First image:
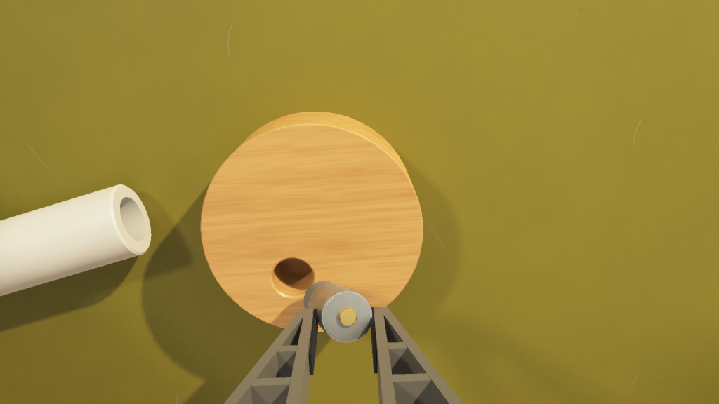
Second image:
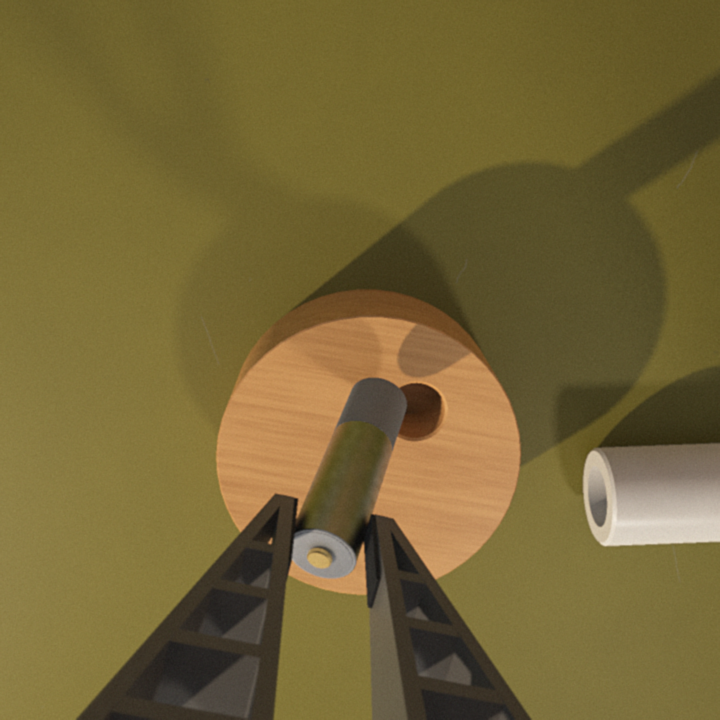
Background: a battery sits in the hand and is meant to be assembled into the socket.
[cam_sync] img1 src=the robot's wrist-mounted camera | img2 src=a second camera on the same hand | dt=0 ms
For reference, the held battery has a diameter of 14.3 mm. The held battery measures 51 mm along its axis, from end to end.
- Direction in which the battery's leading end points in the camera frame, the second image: [0.25, -0.57, 0.78]
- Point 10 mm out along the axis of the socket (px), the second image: (419, 426)
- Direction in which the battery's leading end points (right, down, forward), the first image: [-0.20, 0.08, 0.98]
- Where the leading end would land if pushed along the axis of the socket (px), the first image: (324, 288)
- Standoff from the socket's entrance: 10.1 mm
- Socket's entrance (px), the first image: (292, 278)
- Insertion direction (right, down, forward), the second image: [-0.03, -0.30, 0.95]
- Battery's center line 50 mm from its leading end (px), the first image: (347, 316)
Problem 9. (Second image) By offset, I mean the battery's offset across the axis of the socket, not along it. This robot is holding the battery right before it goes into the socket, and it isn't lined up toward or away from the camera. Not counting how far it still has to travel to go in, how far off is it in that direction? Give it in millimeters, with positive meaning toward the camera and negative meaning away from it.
+9.1 mm
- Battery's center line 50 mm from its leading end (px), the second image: (320, 555)
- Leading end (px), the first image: (323, 300)
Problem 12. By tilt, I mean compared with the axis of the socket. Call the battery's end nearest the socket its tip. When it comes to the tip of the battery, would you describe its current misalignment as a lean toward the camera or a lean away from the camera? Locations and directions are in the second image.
Toward
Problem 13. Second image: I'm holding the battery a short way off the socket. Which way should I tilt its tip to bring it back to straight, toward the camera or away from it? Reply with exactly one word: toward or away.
away
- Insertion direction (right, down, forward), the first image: [-0.03, -0.30, 0.95]
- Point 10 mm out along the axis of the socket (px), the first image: (290, 290)
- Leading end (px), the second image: (378, 399)
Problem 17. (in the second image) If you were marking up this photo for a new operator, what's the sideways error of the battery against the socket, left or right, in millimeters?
Left, 8.6 mm
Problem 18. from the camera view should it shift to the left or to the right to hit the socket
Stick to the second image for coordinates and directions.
to the right
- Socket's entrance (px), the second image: (415, 411)
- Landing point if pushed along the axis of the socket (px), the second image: (376, 386)
